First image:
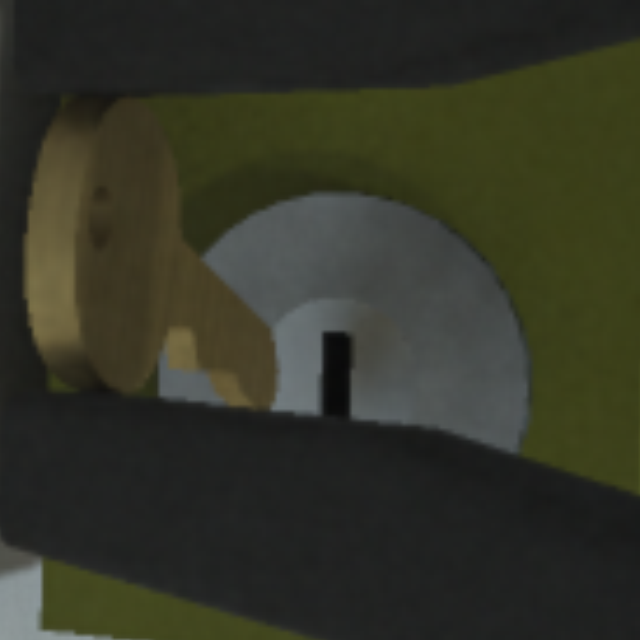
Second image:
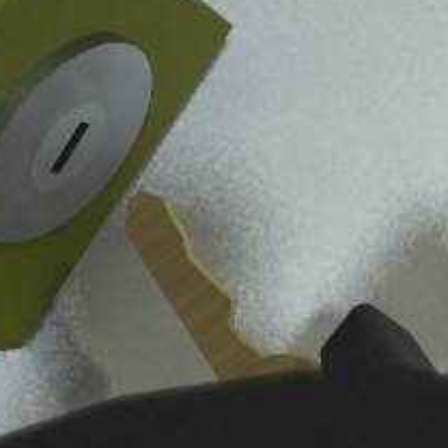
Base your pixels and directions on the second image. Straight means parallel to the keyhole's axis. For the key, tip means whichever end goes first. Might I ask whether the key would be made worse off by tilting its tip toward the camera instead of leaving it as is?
Yes
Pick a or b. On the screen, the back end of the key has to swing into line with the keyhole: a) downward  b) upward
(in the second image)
b
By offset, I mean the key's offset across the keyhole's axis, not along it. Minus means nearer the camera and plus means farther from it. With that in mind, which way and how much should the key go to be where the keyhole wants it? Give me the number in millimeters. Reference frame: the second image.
-2.8 mm
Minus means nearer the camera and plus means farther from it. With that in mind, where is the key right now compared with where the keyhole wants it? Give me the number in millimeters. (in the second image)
+2.8 mm
